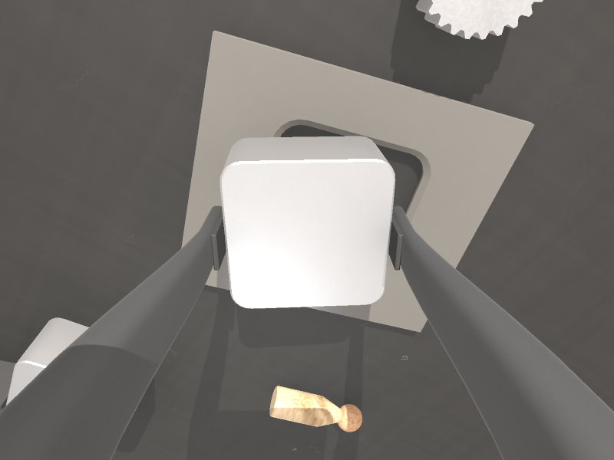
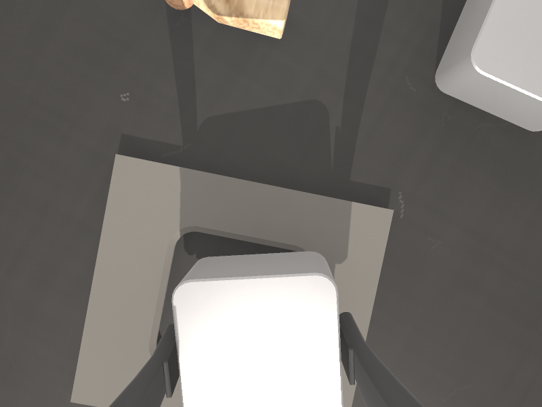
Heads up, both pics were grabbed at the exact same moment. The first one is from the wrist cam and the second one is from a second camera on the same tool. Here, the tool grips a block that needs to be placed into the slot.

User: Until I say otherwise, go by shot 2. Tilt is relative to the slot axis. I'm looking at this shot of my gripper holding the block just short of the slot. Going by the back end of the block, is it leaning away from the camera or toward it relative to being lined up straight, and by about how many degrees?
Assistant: Away from the camera, 5°

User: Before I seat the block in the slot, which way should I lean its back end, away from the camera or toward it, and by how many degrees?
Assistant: Toward the camera, by 5 degrees.

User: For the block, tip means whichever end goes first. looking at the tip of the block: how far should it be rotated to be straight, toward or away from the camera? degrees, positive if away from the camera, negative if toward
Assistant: +5°

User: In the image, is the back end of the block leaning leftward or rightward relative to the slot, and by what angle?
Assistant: Leftward, 3°

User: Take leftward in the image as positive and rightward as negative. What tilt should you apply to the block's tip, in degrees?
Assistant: 3°

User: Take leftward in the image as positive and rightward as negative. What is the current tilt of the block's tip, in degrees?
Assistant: -3°

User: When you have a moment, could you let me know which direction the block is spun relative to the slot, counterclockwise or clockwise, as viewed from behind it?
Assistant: Counterclockwise

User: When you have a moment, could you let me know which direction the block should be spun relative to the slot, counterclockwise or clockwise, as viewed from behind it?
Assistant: Clockwise

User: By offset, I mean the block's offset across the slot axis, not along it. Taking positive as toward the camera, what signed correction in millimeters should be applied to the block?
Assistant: +1.1 mm

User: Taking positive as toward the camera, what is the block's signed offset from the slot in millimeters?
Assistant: -1.1 mm

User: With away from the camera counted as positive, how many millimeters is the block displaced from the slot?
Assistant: 1.1 mm

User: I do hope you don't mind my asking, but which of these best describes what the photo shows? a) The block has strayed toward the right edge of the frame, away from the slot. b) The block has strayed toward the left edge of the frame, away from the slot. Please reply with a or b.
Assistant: a
